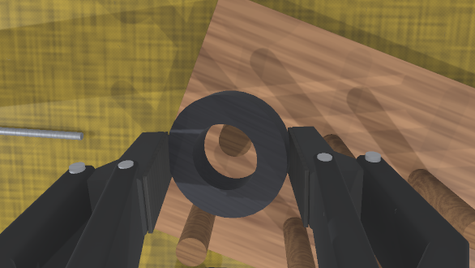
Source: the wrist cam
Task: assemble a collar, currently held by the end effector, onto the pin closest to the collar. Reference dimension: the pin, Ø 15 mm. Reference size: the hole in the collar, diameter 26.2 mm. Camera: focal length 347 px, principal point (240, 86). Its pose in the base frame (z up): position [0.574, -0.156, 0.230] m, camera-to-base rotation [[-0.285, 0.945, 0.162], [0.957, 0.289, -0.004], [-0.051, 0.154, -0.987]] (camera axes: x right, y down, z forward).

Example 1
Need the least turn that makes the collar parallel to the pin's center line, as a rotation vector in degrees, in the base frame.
[-13, -2, 0]
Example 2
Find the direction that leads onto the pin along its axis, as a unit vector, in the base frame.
[0.00, 0.00, -1.00]
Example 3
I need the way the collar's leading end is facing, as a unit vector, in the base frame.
[-0.03, 0.22, -0.97]
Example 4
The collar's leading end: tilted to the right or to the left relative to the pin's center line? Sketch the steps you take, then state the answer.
Leading end at (233, 148)
10 mm back along its center line: (225, 155)
If it were straight, that would be at (231, 156)
The difference has a component of 5.8 px to the left
At about 2.55 px/mm, that's 5.8 / 2.55 = 2.3 mm
Its tail end leans asin(2.3 / 10) = 13° that way, so its leading end points to the right
=> right
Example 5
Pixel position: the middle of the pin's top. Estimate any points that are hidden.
(235, 140)
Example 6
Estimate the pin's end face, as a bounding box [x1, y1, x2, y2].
[218, 124, 251, 156]
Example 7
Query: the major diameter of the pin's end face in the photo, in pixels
33
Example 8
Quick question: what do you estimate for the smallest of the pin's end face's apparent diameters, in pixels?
32
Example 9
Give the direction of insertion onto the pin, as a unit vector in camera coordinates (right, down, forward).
[0.05, -0.15, 0.99]
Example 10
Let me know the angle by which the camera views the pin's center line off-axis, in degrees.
18
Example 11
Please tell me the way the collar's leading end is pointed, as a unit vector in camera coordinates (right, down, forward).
[0.27, -0.12, 0.95]
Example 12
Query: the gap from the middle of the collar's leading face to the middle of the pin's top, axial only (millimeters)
11.2
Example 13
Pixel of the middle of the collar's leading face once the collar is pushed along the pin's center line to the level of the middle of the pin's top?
(235, 139)
